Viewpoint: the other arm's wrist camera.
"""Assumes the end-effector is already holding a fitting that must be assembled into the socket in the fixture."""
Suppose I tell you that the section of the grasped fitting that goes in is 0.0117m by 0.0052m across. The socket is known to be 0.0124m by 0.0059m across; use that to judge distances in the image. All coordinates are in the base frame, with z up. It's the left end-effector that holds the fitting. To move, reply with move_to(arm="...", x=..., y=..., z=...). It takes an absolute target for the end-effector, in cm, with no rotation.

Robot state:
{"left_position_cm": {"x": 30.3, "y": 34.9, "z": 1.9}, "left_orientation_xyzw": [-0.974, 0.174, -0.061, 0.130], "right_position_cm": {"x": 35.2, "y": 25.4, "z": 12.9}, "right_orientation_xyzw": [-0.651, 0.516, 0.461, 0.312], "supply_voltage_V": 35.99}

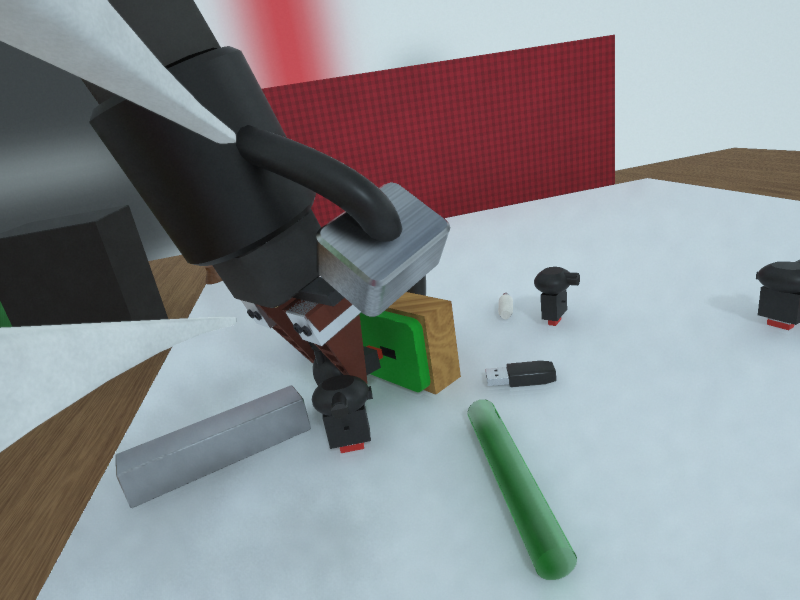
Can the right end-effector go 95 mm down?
move_to(arm="right", x=35.2, y=25.4, z=3.4)
